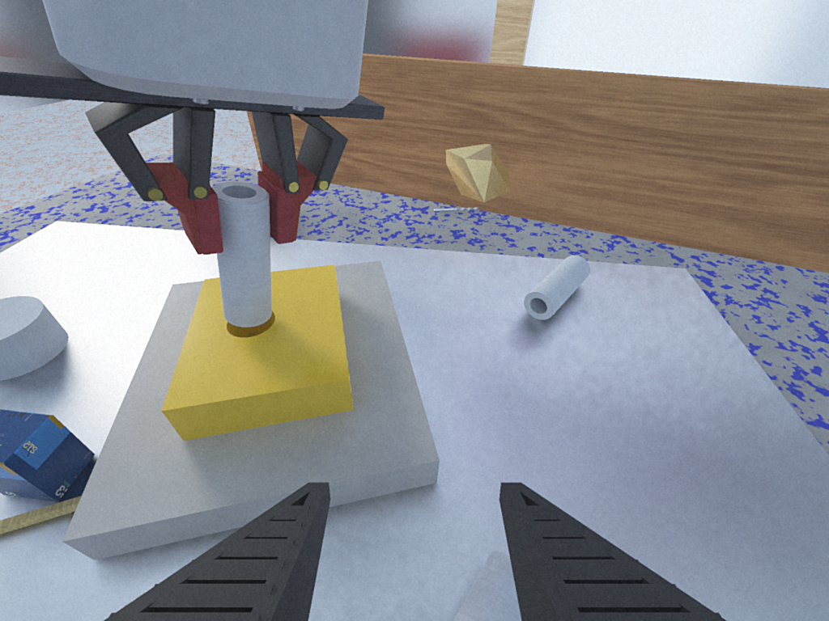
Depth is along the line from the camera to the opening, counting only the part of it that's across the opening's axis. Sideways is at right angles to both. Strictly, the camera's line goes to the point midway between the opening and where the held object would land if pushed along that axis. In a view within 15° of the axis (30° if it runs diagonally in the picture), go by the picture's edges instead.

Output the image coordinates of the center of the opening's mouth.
[251, 321]
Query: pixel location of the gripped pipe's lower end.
[248, 312]
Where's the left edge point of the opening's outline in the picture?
[226, 329]
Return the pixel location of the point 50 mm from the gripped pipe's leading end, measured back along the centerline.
[242, 233]
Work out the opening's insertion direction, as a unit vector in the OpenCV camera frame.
[-0.02, 0.76, 0.65]
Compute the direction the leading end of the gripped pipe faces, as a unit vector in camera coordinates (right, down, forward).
[-0.21, 0.78, 0.59]
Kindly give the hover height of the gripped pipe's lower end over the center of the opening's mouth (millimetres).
7.6 mm
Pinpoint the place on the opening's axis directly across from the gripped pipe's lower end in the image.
[247, 311]
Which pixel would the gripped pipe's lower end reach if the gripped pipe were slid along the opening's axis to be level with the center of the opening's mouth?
[251, 322]
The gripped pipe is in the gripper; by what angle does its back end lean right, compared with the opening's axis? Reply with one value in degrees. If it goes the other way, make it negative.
11
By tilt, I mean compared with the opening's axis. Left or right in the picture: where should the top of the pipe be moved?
Left
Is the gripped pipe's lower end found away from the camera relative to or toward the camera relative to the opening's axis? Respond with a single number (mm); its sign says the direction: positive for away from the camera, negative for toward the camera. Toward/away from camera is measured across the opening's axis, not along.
-1.2
